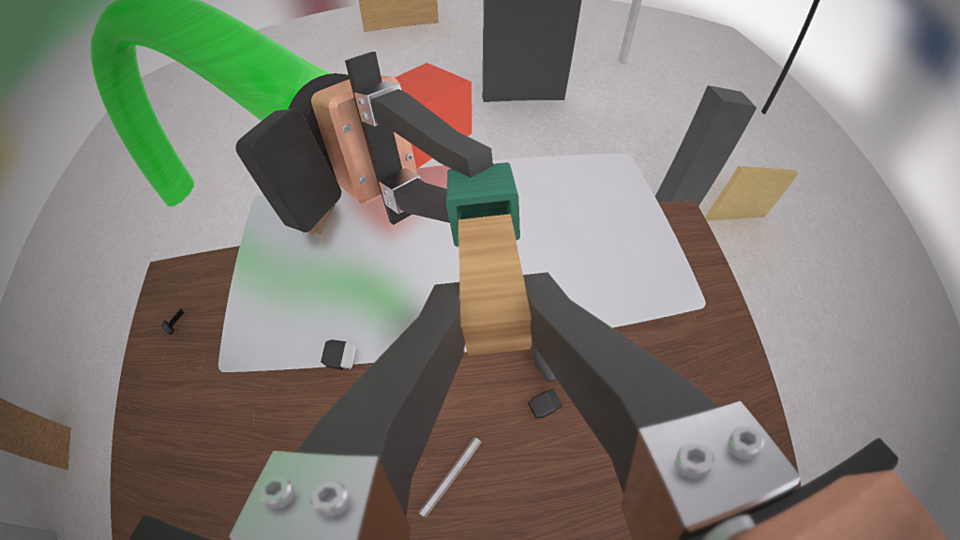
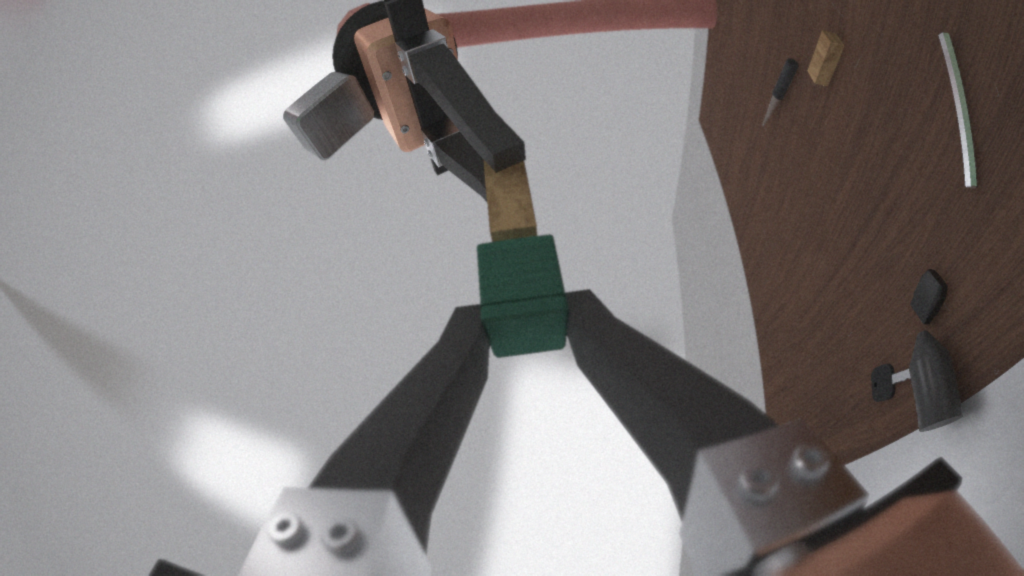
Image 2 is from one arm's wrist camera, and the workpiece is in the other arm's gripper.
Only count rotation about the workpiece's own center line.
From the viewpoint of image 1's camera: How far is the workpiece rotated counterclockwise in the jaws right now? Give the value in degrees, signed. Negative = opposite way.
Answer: 0

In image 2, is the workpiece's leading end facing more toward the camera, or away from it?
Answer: toward
